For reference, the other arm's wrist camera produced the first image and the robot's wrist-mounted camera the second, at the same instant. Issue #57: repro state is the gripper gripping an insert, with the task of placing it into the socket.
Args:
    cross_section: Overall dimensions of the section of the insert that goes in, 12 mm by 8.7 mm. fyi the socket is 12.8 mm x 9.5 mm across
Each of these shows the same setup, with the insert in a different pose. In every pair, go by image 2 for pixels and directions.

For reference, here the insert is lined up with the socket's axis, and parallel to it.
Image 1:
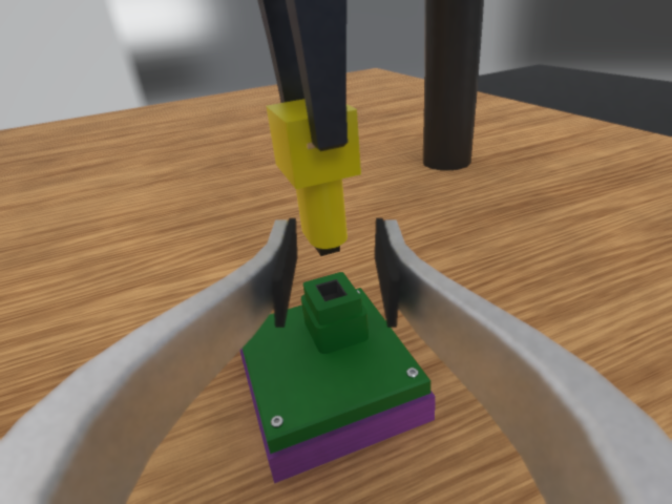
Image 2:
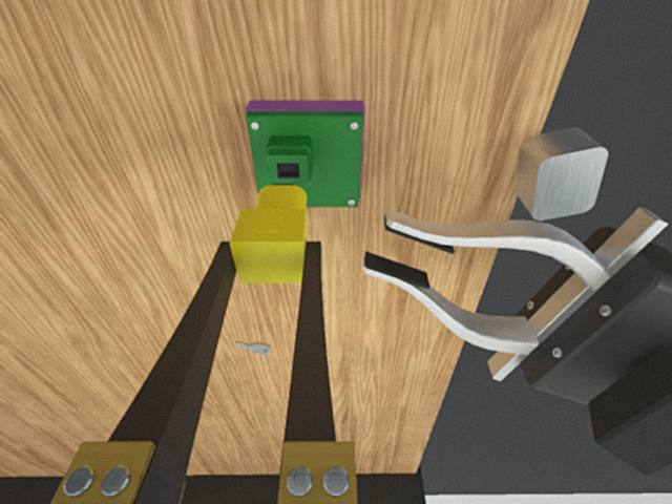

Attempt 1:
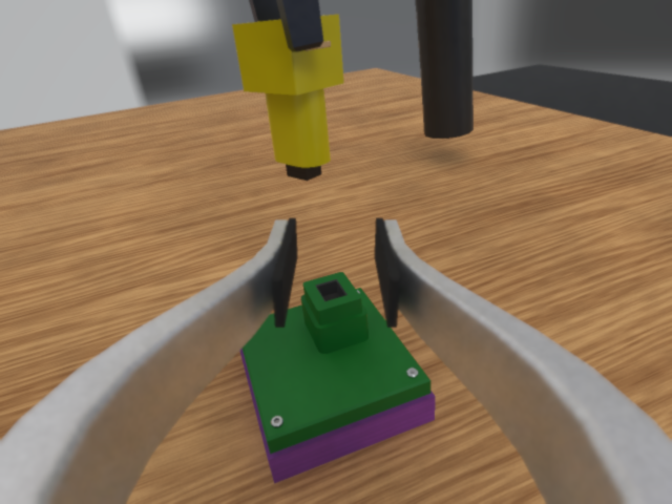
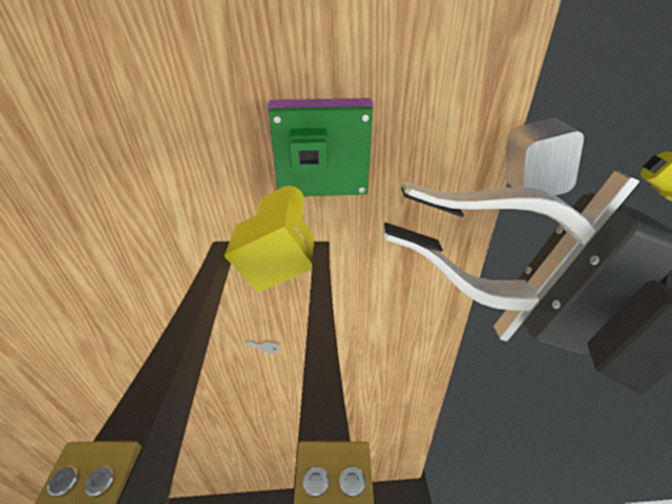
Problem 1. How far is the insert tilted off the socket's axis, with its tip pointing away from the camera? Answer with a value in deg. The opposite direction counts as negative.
0.9

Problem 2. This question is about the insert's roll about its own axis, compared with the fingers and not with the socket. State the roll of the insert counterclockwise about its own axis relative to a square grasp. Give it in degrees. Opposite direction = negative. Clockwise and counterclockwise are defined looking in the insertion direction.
27.8

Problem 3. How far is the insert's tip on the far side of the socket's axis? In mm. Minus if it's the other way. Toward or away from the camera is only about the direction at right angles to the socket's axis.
3

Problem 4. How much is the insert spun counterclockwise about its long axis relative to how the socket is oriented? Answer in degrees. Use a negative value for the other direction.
27.7
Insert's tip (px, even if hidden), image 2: (282,196)

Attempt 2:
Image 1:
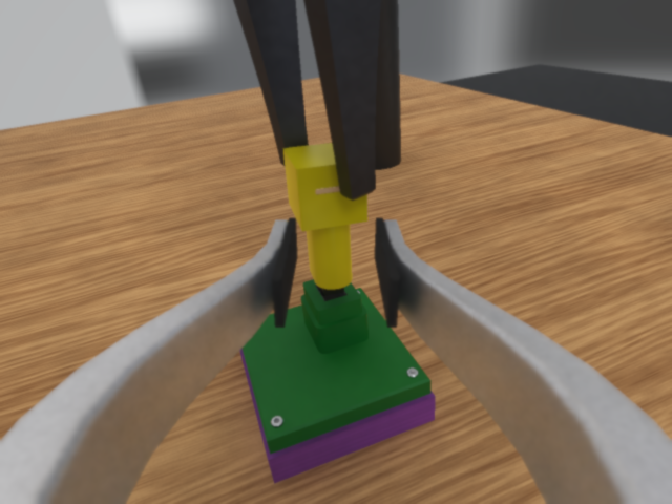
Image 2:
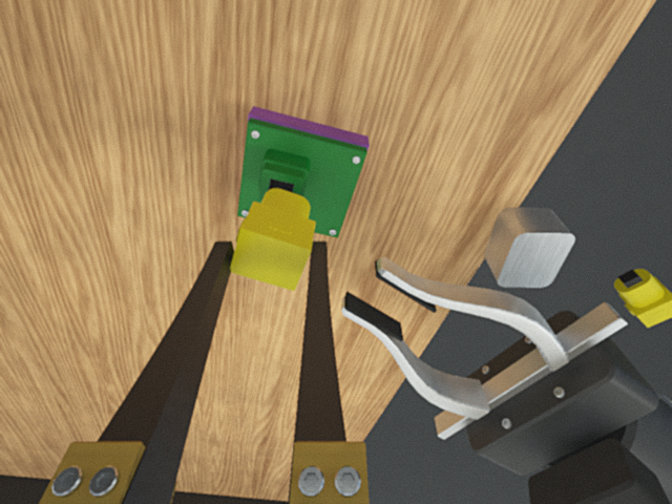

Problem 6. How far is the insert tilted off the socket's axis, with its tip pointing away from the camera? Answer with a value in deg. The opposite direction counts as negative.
3.2

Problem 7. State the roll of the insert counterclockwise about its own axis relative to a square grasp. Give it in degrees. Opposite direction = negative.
-20.2

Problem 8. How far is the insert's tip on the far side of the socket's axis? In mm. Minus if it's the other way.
1

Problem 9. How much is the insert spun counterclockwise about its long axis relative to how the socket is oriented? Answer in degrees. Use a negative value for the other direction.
-5.4
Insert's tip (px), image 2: (288,198)
